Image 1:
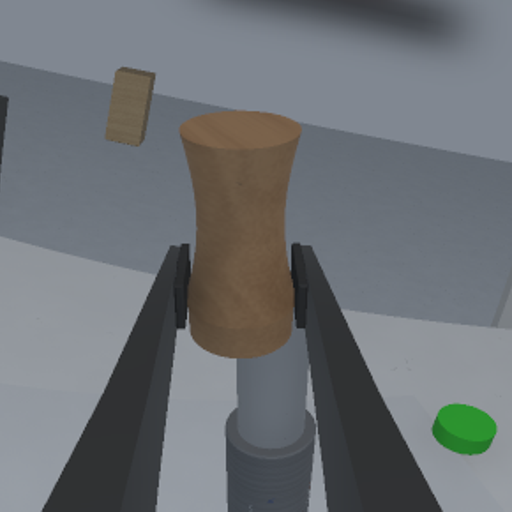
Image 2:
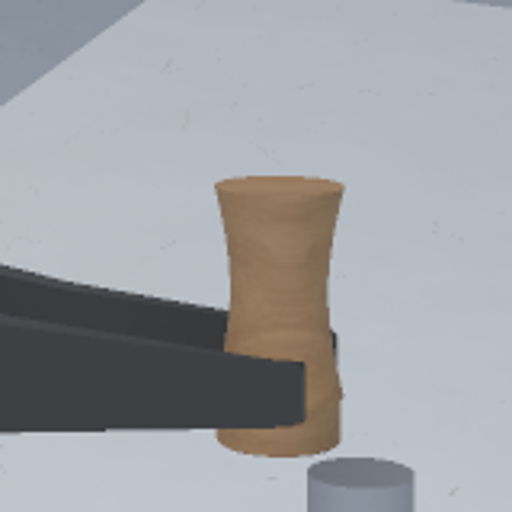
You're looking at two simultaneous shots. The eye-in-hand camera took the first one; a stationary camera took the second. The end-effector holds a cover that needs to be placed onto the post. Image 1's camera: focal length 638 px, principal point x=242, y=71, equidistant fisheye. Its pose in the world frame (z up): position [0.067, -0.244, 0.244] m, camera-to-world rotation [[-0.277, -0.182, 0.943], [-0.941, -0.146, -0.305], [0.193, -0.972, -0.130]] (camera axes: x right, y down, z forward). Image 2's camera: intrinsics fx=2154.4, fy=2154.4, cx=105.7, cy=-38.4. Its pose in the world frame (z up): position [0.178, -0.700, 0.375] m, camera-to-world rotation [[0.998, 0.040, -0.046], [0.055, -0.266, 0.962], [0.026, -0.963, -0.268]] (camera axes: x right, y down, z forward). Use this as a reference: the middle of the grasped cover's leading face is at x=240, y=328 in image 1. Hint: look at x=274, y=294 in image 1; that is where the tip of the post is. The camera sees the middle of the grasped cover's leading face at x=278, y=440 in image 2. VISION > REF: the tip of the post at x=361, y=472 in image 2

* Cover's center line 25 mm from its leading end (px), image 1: x=240, y=241
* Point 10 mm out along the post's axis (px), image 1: x=275, y=263
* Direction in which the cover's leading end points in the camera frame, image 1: [0.00, 0.97, 0.23]
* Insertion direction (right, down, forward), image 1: [0.00, 0.97, 0.23]
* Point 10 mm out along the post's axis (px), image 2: x=361, y=422
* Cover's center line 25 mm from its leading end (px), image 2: x=278, y=319
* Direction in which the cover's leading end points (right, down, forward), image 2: [0.00, 1.00, 0.05]
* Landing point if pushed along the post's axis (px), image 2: x=278, y=451
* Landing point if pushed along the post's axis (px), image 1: x=240, y=335
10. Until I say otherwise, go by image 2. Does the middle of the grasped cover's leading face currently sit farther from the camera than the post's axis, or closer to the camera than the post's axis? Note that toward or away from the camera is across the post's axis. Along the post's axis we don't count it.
Farther
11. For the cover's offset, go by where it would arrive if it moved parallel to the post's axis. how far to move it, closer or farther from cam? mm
closer, 13 mm
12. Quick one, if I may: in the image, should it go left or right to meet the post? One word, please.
right
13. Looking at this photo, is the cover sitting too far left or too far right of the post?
It's sitting too far left.
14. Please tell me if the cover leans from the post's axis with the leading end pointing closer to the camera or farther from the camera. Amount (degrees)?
0 deg
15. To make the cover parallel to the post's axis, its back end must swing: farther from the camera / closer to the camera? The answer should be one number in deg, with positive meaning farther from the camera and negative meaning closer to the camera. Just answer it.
0
